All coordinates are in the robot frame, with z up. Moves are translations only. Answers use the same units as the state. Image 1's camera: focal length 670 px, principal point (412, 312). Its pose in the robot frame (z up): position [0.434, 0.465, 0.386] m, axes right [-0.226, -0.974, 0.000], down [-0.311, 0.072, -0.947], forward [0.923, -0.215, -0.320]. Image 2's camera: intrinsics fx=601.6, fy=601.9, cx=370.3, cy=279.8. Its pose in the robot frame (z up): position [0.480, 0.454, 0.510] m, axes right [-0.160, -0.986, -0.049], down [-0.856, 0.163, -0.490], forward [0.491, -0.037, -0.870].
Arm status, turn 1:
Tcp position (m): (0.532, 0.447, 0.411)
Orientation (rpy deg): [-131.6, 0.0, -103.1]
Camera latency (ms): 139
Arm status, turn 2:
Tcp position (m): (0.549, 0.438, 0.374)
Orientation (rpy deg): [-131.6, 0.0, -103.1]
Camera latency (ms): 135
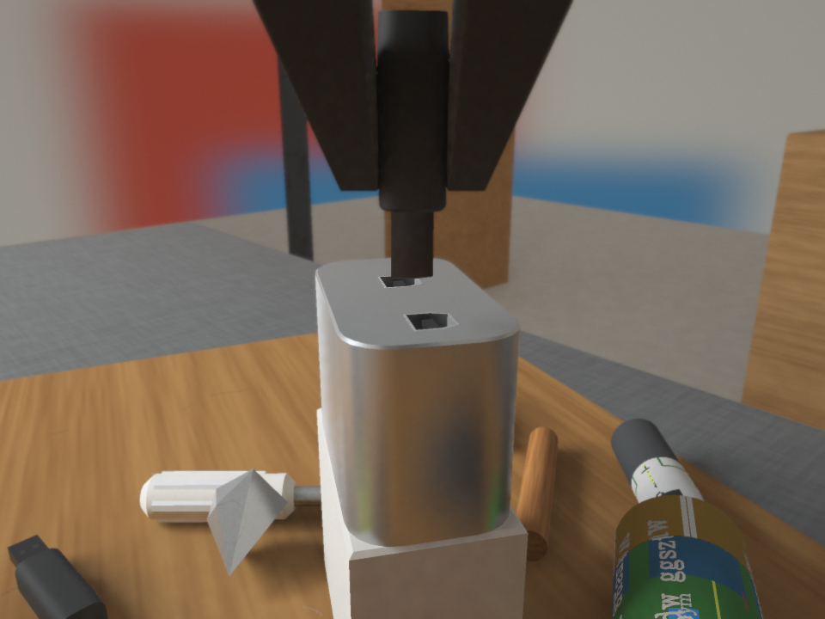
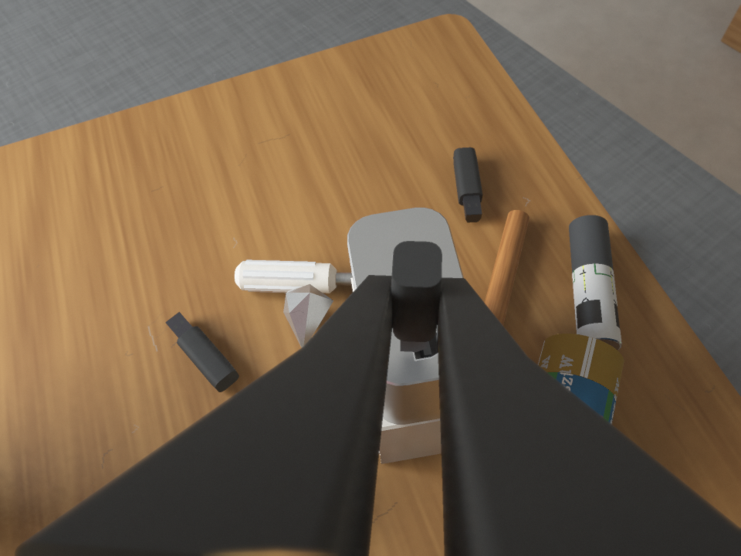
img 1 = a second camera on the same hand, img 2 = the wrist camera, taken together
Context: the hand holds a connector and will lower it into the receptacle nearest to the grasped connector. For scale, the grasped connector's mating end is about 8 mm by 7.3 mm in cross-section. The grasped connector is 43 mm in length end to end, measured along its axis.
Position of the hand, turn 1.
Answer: (0.532, 0.447, 0.411)
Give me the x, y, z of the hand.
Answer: (0.549, 0.438, 0.374)
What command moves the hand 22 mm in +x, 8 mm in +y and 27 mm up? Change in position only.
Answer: (0.022, 0.008, 0.027)
